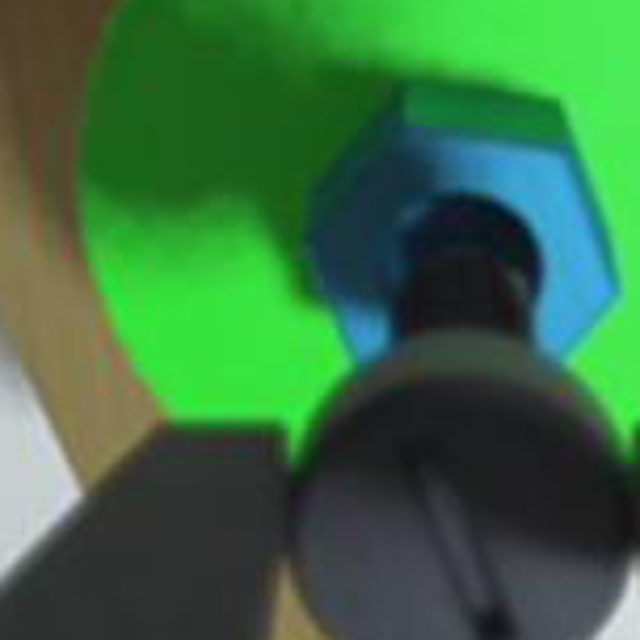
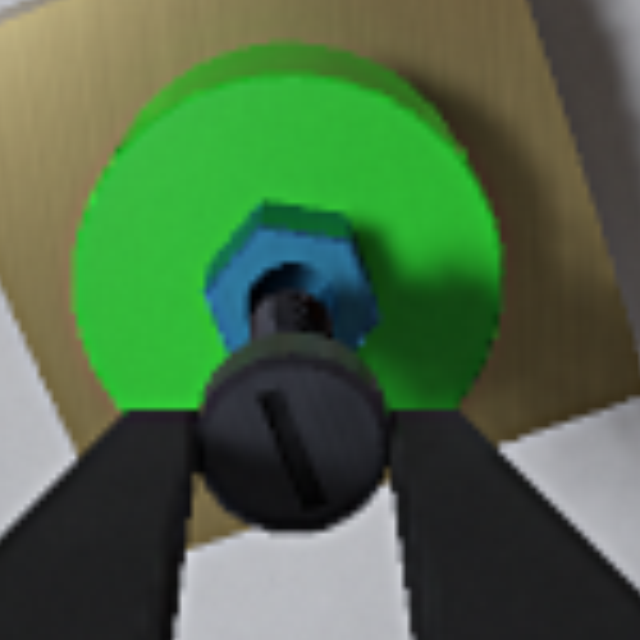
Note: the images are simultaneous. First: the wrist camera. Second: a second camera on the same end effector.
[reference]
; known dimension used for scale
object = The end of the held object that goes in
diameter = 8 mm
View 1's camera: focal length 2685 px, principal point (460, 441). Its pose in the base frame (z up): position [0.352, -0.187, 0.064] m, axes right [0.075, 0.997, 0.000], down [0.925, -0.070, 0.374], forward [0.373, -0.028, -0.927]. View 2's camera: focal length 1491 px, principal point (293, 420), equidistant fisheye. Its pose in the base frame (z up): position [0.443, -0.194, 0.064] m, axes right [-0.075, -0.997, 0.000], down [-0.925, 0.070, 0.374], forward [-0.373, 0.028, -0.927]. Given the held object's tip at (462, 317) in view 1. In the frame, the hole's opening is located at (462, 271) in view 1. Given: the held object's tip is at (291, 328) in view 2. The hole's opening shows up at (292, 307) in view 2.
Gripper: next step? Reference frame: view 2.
It's lined up and straight, so push it straight in.
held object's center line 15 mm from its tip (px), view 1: (461, 421)
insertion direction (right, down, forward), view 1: [0.00, -0.37, 0.93]
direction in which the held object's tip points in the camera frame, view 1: [0.00, -0.37, 0.93]
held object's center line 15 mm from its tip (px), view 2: (292, 384)
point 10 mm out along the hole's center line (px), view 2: (291, 340)
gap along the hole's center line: 7 mm
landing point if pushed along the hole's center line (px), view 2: (292, 305)
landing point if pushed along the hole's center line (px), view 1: (462, 275)

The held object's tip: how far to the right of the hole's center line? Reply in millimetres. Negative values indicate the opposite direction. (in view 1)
0
